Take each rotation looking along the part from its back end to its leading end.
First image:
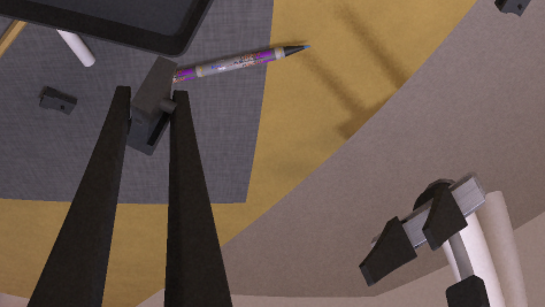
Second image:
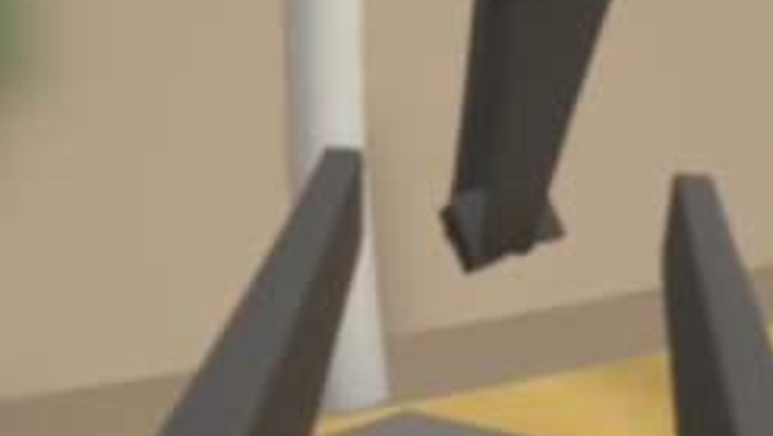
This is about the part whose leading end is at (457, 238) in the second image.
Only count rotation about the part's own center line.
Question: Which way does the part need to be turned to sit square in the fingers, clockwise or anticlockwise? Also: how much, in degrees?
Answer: anticlockwise, 22.0°
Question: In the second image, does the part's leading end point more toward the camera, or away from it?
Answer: toward
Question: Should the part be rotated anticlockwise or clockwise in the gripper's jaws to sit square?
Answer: anticlockwise
